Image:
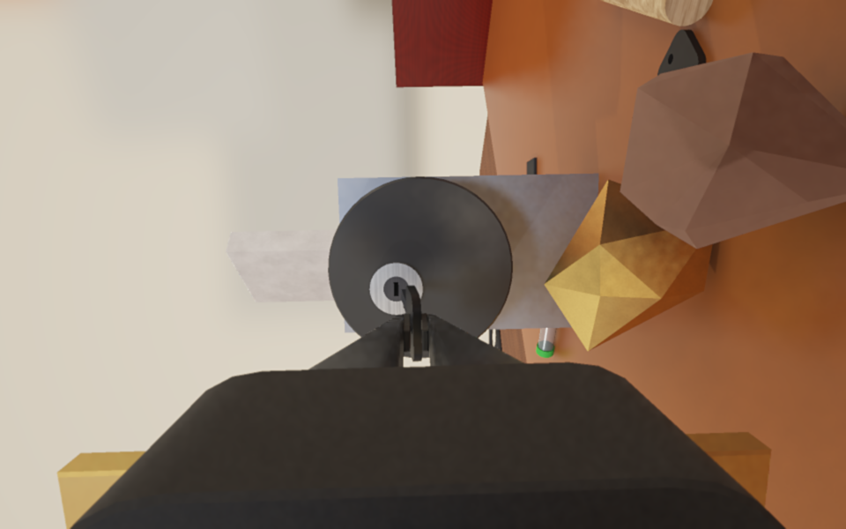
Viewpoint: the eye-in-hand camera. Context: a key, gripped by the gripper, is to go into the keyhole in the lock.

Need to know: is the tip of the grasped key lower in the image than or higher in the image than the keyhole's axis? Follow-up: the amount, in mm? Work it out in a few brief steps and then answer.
Tip at (403, 295), keyhole at (396, 289)
Gap along the axis ≈ 19.9 mm
Pushed straight in, it lands at (403, 285)
Its miss has a component of 3.3 px toward the top of the picture
Scale that way ≈ 1.98 px/mm
Offset = 3.3 / 1.98 = 1.7 mm
So: Higher, 1.7 mm

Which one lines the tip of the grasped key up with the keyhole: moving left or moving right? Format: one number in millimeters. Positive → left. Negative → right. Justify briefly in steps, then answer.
Tip at (403, 295), keyhole at (396, 289)
Gap along the axis ≈ 19.9 mm
Pushed straight in, it lands at (403, 285)
Its miss has a component of 7.7 px right
Scale that way ≈ 2.02 px/mm
Offset = 7.7 / 2.02 = 3.8 mm
So: +3.8

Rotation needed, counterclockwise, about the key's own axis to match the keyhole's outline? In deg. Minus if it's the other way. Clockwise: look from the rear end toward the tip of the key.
0

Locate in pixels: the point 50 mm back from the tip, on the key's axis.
(416, 329)

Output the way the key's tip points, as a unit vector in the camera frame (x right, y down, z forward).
[-0.13, -0.17, 0.98]

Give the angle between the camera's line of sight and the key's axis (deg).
15°
